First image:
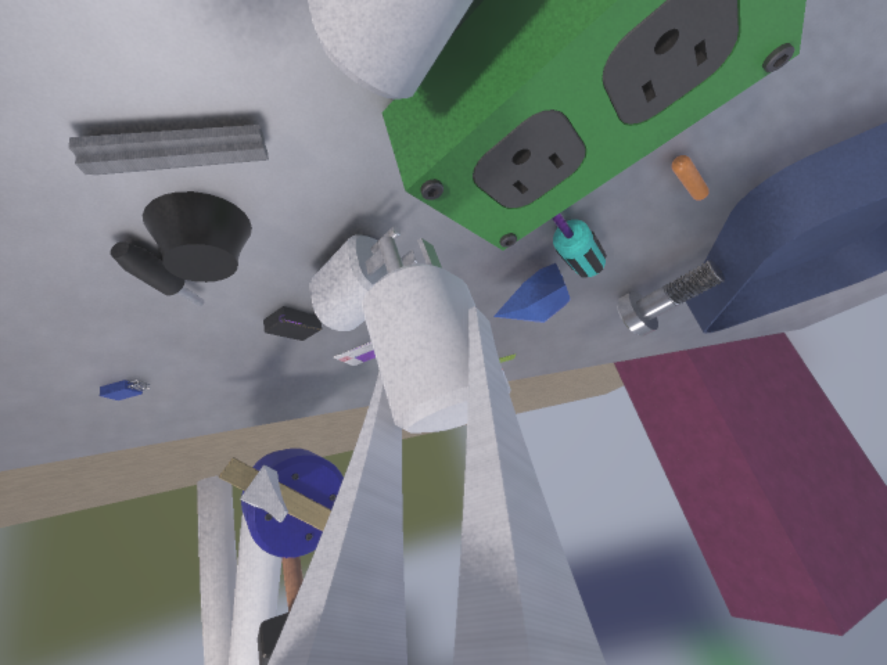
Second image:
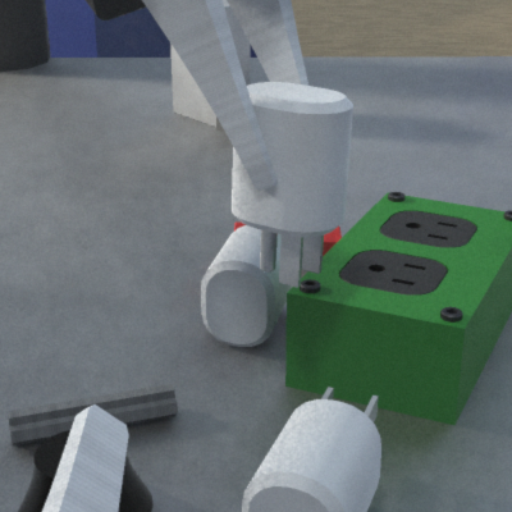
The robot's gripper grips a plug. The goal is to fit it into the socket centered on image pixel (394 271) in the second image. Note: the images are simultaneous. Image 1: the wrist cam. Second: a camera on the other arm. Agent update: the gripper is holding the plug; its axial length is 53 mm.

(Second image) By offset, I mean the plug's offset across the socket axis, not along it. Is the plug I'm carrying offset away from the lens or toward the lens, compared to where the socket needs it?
It's offset toward the lens.

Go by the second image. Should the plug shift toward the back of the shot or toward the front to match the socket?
Toward the back

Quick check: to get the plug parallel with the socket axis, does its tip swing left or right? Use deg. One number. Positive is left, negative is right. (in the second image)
-2

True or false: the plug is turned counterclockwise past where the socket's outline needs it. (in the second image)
False

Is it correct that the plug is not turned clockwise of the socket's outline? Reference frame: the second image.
No

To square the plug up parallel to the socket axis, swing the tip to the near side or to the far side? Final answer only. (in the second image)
Far side

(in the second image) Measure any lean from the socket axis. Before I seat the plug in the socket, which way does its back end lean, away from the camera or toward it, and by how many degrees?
Away from the camera, by 3 degrees.
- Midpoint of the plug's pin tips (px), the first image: (399, 247)
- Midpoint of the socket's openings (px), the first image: (530, 166)
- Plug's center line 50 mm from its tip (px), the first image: (454, 404)
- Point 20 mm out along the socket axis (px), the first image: (555, 218)
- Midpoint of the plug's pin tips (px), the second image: (284, 274)
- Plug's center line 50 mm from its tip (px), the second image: (294, 103)
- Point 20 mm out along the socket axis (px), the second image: (397, 213)
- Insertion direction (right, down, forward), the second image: [-0.04, 0.90, 0.44]
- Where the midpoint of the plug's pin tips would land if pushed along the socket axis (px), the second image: (284, 309)
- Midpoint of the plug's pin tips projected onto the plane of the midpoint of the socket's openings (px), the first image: (390, 217)
